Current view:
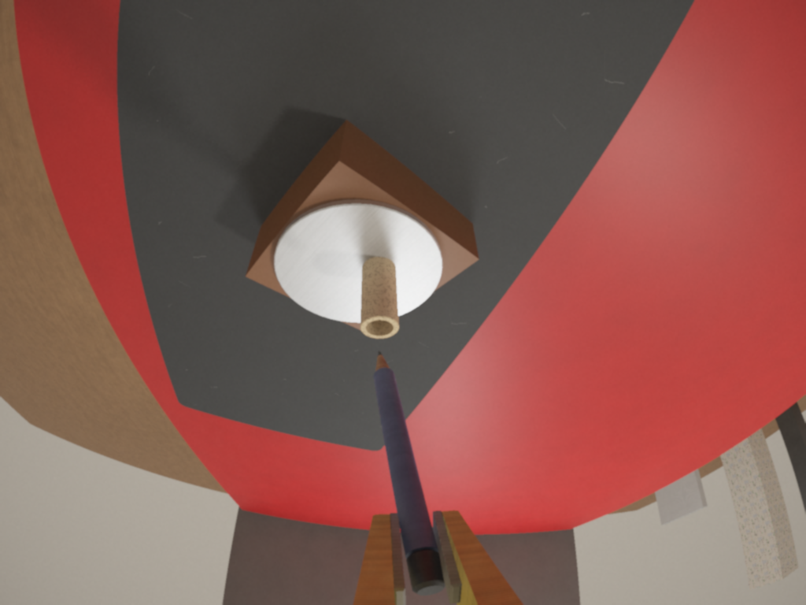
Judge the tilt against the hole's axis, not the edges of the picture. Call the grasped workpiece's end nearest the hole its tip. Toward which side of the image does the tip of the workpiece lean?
Left
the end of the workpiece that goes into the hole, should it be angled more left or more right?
right
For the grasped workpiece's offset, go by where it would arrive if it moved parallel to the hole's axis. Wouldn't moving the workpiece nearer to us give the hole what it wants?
No
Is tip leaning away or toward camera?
away
